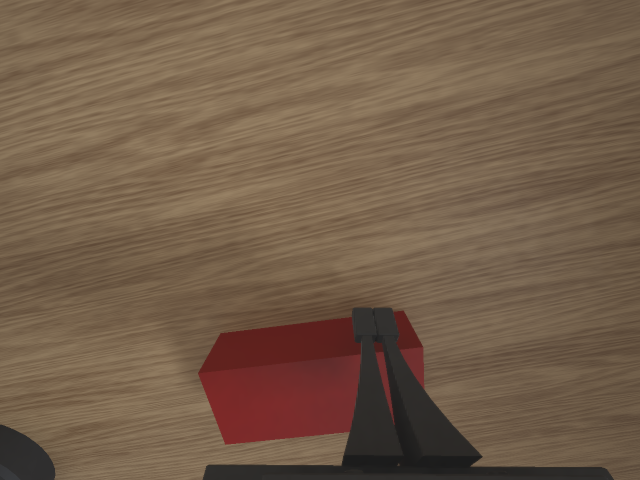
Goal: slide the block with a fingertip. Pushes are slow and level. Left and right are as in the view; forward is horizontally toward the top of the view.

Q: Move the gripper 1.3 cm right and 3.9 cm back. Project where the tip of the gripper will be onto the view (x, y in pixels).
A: [390, 374]

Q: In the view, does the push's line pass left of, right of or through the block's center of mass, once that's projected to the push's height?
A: Right of it

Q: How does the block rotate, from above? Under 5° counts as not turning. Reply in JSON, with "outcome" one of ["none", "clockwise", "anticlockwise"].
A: {"outcome": "clockwise"}

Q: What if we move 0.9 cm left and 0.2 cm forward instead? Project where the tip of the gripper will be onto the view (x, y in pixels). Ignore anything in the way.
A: [353, 308]

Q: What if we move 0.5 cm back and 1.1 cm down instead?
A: [367, 306]

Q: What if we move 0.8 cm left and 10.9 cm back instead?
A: [347, 461]
